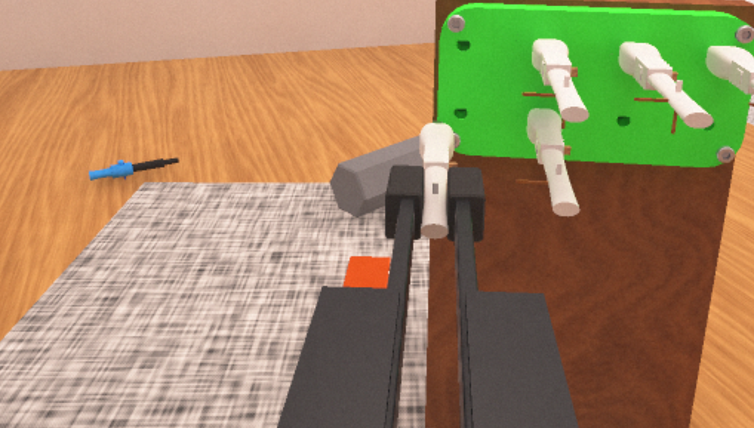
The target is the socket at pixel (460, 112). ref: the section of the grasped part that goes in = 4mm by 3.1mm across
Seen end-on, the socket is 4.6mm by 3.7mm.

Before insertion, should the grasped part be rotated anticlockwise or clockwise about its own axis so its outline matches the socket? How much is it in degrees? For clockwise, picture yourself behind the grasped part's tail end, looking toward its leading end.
Hard to tell from this view: somewhere between 20° clockwise and 12° anticlockwise. A closer look or another angle would help.

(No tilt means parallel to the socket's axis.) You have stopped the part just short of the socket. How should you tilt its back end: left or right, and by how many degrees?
Left, 3°

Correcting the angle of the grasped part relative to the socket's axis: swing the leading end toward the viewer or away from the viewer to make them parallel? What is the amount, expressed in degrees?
toward, 1°

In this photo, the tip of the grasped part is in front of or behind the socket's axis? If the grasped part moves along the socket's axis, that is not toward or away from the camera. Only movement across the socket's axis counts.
behind

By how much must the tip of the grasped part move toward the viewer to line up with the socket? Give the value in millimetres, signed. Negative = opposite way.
4.9
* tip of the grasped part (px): [437, 123]
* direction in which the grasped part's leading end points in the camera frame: [0.02, -0.27, 0.96]
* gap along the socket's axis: 1.3 mm
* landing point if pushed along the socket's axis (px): [437, 122]
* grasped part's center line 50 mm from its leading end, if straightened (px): [424, 185]
